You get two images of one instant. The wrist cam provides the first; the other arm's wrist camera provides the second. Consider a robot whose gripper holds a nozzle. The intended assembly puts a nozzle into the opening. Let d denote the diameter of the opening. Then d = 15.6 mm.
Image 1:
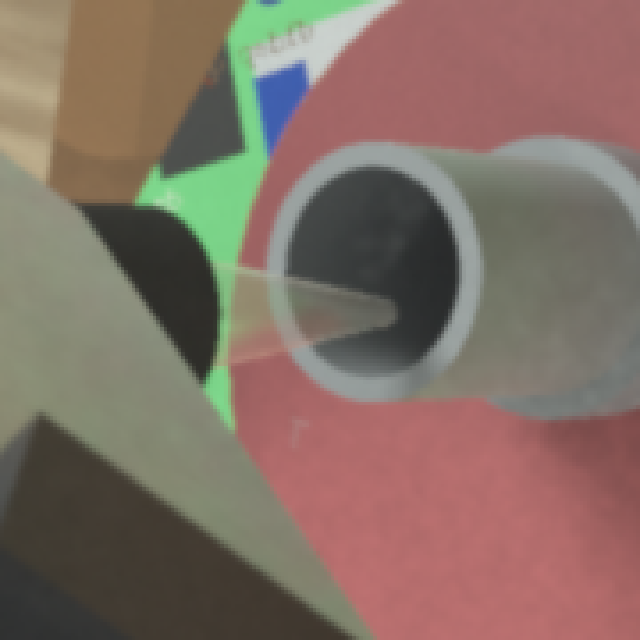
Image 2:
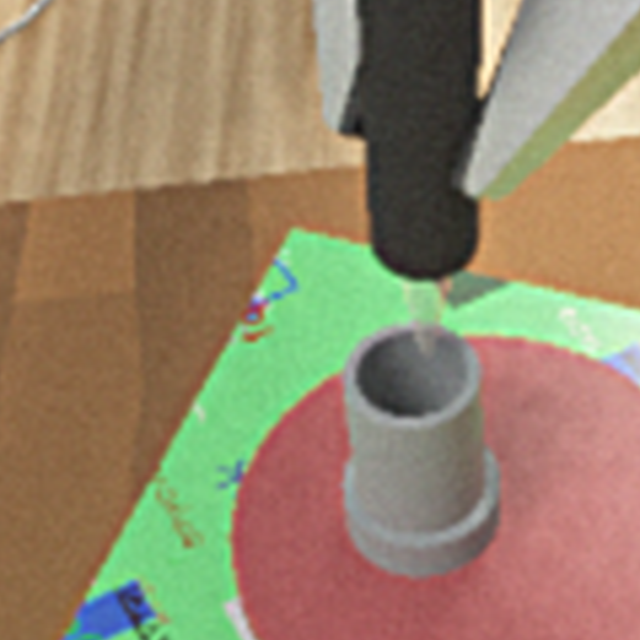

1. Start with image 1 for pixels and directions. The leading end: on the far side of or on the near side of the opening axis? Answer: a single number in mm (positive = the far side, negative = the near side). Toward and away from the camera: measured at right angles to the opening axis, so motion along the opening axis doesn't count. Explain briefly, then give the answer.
Image 1: leading end at [387, 312], opening at [370, 271]
Image 2: leading end at [427, 350], opening at [411, 373]
Let g be the gap along the axis, d the offset away from image 1's camera, and s the offset downward in image 1
s ≈ 2.9 mm
In image 1 it looks -1.3 mm out along the axis: 0.57 g + 0.82 d - 0.01 s = -1.3
In image 2 it looks 3.0 mm out along the axis: 0.64 g - 0.75 d + 0.14 s = 3.0
Solving: g = 1.2 mm, d = -2.4 mm
Answer: -2.4

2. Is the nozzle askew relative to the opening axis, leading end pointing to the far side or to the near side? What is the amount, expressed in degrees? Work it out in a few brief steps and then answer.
If it were straight, the nozzle would be seen about 34° from end-on
It's seen about 40° from end-on
Its tail end leans 40 - 34 = 6° to the far side, so its leading end points to the near side
Answer: 6 degrees to the near side

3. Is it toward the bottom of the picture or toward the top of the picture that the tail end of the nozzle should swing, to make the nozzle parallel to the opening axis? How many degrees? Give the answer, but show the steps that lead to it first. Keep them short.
Leading end at [387, 312]
20 mm back along its center line: [191, 314]
If it were straight, that would be at [213, 310]
The difference has a component of 4.8 px toward the bottom of the picture
At about 15.3 px/mm, that's 4.8 / 15.3 = 0.3 mm
Its tail end leans asin(0.3 / 20) = 1° that way, so its leading end points toward the top of the picture
Answer: 1 degree up
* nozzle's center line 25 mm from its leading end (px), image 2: [424, 236]
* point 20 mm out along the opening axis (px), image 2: [402, 274]
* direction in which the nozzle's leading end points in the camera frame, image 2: [-0.03, 0.58, 0.81]
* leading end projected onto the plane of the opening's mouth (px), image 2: [427, 355]
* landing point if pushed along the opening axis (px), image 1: [396, 312]
